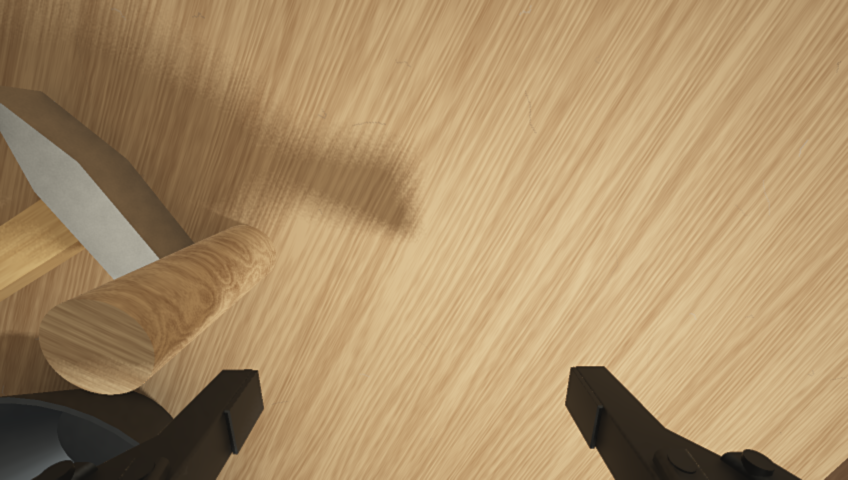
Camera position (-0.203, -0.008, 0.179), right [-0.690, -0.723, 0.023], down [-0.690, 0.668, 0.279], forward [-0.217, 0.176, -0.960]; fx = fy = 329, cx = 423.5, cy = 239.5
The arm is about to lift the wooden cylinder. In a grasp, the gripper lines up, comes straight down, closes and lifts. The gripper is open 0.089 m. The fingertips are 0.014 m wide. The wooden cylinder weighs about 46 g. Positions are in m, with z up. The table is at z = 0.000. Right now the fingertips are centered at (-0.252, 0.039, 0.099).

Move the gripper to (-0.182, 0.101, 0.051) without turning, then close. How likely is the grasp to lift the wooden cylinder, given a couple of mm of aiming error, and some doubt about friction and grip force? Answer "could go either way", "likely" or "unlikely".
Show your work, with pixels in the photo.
Open fingertips: (83, 295) and (299, 294)
Their height above the table: 0.051 m
Way in: clear.
The fingers overlap it by 0.040 m from their tips.
Width at the pads: 0.032 m
Once gripped, the pads press on it head-on.
Weight: about 46 g
Center of mass: (194, 286), 0.001 m horizontally from the middle of where it's gripped
The pads can hold that.
Answer: likely
